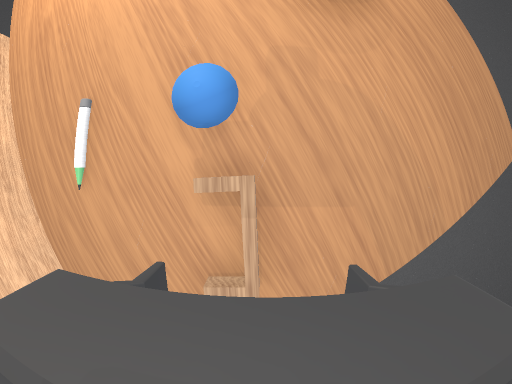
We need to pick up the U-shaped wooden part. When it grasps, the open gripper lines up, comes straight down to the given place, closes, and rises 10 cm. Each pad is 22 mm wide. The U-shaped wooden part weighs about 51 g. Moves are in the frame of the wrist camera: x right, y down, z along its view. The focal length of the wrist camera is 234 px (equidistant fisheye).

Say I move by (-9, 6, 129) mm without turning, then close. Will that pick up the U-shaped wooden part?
Yes.

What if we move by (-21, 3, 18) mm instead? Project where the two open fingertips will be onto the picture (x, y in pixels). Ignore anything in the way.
(147, 271) and (303, 278)

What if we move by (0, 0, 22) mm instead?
(179, 268) and (333, 270)

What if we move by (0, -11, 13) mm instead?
(172, 254) and (339, 257)

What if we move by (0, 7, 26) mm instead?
(181, 276) and (331, 278)
